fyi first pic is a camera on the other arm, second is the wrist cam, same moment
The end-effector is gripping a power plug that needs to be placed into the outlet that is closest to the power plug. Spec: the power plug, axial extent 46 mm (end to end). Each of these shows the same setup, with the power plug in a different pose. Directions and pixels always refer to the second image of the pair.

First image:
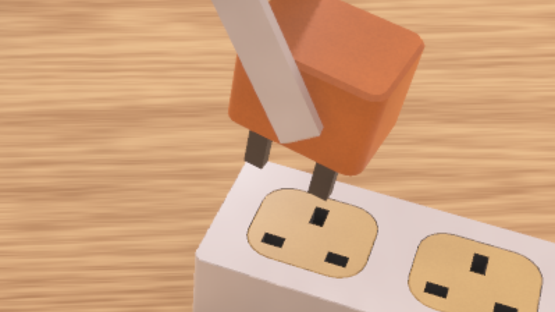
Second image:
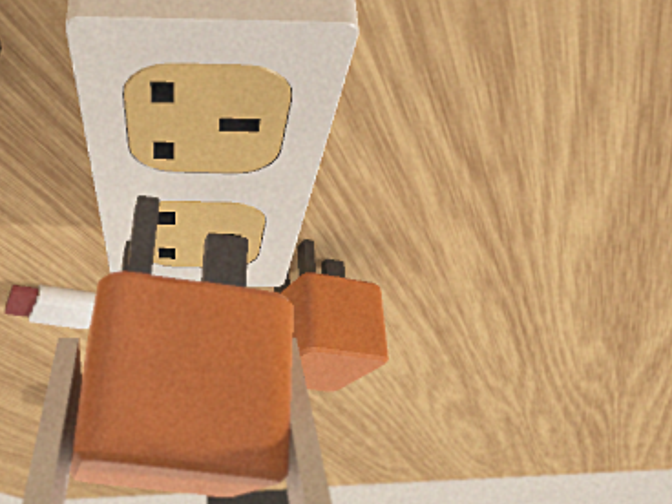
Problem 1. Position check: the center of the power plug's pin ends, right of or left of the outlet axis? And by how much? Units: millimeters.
left, 3.1 mm
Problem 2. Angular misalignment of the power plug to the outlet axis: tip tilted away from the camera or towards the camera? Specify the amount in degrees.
towards, 4.7°
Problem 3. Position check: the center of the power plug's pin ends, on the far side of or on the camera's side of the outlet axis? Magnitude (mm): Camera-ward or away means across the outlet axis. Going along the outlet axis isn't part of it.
camera's side, 7.4 mm
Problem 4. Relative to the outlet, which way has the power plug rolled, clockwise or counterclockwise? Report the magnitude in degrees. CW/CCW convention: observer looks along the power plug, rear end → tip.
clockwise, 9.1°
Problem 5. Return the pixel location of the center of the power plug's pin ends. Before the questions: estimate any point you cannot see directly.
(188, 232)
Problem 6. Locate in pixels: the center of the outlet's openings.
(205, 124)
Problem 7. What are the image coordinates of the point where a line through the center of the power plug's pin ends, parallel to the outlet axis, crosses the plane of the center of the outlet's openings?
(191, 103)
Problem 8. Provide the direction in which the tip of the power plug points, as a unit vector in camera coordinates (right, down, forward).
[0.09, -0.90, 0.42]
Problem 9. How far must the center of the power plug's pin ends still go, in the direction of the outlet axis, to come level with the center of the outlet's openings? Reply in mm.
31.2 mm

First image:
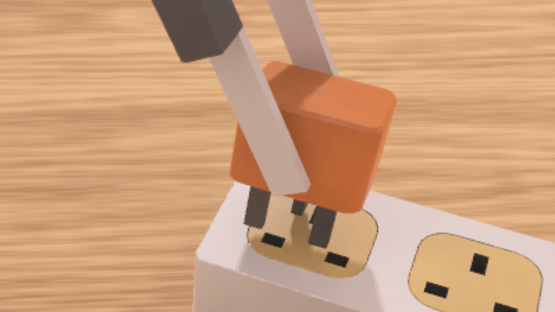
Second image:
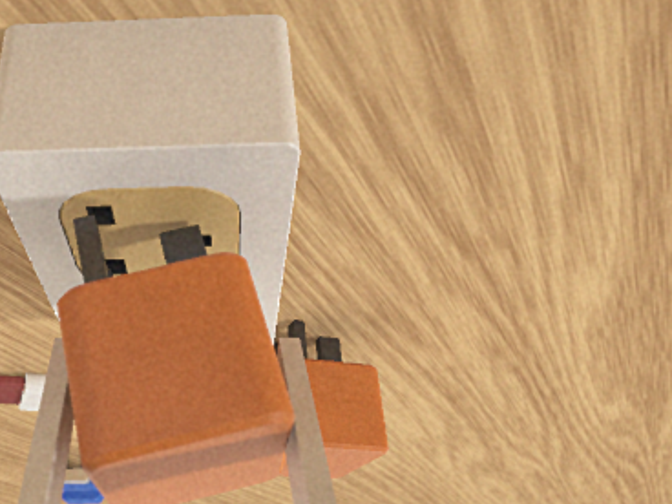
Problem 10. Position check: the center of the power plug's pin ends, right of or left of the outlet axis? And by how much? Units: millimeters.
left, 2.3 mm
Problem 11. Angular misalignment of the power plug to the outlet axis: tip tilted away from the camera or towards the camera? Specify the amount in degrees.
away, 0.9°
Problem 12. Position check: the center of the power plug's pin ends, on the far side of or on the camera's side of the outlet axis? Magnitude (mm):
camera's side, 6.8 mm
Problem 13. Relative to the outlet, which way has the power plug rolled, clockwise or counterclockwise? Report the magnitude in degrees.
counterclockwise, 0.7°
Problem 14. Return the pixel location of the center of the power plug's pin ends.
(142, 240)
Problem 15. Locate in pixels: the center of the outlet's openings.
(153, 241)
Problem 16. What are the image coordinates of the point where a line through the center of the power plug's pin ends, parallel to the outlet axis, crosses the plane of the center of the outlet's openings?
(142, 225)
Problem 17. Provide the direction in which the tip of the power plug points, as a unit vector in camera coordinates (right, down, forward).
[-0.22, -0.82, 0.52]
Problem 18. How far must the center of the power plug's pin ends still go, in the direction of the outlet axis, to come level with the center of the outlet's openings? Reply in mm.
3.6 mm
